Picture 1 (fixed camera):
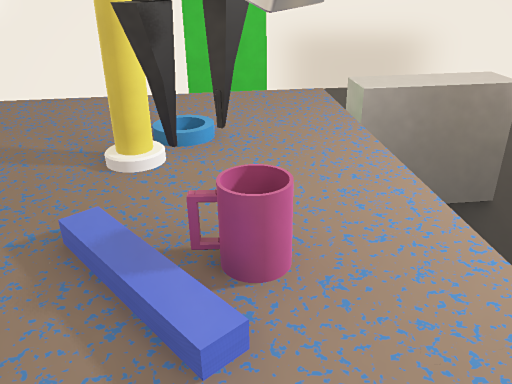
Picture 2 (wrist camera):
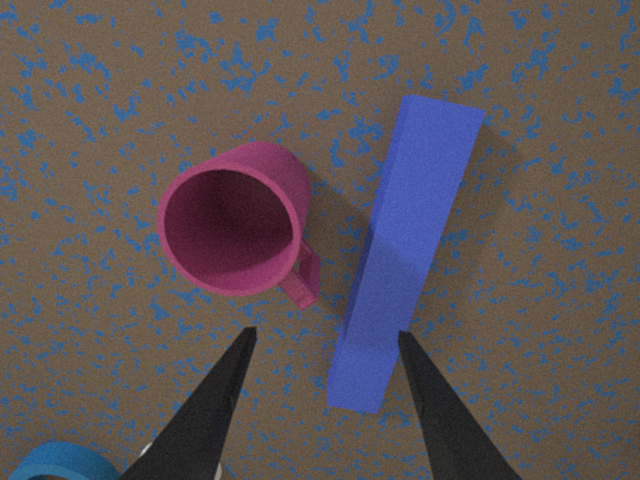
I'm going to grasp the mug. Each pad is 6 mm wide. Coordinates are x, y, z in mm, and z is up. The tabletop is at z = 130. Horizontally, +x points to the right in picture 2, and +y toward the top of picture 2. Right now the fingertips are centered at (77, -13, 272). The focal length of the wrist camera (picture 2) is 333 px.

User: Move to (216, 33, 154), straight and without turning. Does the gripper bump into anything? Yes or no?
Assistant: No
